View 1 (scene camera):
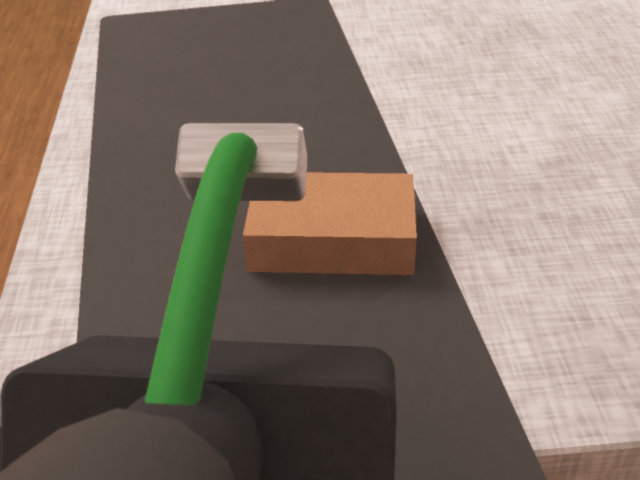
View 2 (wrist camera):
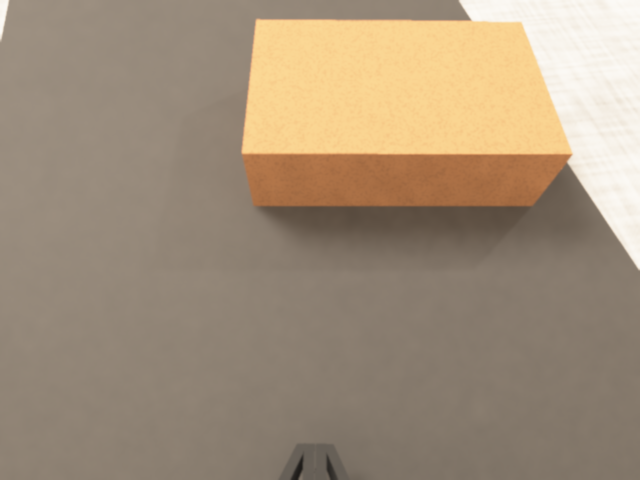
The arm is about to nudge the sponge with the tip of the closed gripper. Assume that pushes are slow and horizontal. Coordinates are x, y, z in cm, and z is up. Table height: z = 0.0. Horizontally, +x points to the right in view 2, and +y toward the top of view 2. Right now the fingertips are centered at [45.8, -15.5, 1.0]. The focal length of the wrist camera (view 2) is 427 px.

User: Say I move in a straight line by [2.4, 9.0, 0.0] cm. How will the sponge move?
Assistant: It slides along with almost no turn.
